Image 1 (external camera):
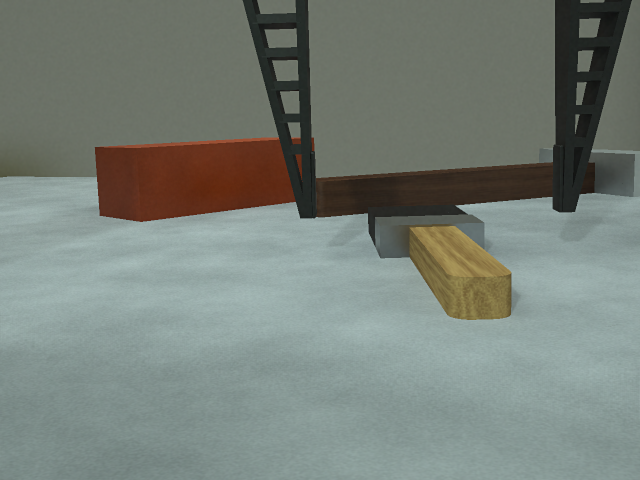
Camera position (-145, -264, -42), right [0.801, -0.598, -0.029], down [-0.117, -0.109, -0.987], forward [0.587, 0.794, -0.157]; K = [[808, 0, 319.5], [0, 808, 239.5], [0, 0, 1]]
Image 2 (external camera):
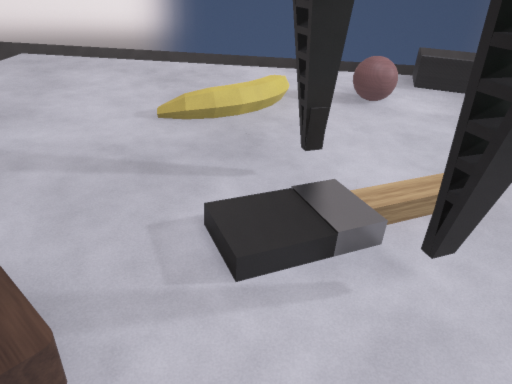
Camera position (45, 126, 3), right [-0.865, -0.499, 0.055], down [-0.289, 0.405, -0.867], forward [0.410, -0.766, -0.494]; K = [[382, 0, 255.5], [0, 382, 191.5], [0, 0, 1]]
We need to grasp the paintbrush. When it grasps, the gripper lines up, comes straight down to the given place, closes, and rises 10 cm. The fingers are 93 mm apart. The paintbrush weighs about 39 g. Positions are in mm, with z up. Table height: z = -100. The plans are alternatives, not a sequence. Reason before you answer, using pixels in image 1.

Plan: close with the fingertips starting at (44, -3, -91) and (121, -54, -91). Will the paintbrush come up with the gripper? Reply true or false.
Open fingertips: (312, 235) and (538, 226)
Their height above the table: 9 mm
Way in: clear.
The fingers overlap it by 4 mm from their tips.
Width at the pads: 41 mm
Once gripped, the pads press on it head-on.
Weight: about 39 g
Center of mass: (431, 240), 9 mm horizontally from the middle of where it's gripped
The pads can hold that.
Answer: true

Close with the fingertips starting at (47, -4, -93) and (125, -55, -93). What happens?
Open fingertips: (319, 240) and (544, 231)
Their height above the table: 7 mm
Way in: clear.
The fingers overlap it by 6 mm from their tips.
Width at the pads: 41 mm
Once gripped, the pads press on it head-on.
Weight: about 39 g
Center of mass: (431, 240), 11 mm horizontally from the middle of where it's gripped
The pads can hold that.
Answer: It's held firmly, and lifts cleanly.

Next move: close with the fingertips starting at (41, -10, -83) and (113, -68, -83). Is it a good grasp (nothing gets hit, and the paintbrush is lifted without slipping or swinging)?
Open fingertips: (316, 216) and (555, 210)
Their height above the table: 17 mm
Way in: clear.
Between the pads: nothing. They close 4 mm short of it.
Answer: No.

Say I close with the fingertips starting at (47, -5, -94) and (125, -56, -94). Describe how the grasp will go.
Open fingertips: (322, 242) and (547, 233)
Their height above the table: 6 mm
Way in: clear.
The fingers overlap it by 7 mm from their tips.
Width at the pads: 41 mm
Once gripped, the pads press on it head-on.
Weight: about 39 g
Center of mass: (431, 240), 10 mm horizontally from the middle of where it's gripped
The pads can hold that.
Answer: It's held firmly, and lifts cleanly.

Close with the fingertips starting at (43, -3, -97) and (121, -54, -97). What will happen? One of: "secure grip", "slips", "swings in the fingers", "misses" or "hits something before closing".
Open fingertips: (311, 248) and (537, 239)
Their height above the table: 3 mm
Way in: clear.
The fingers overlap it by 10 mm from their tips.
Width at the pads: 41 mm
Once gripped, the pads press on it head-on.
Weight: about 39 g
Center of mass: (431, 240), 8 mm horizontally from the middle of where it's gripped
The pads can hold that.
Answer: secure grip

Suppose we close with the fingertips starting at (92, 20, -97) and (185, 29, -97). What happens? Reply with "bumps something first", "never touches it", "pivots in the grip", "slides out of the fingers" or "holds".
Open fingertips: (367, 231) and (489, 210)
Their height above the table: 3 mm
Way in: a finger hits the paintbrush at (370, 212).
Answer: bumps something first
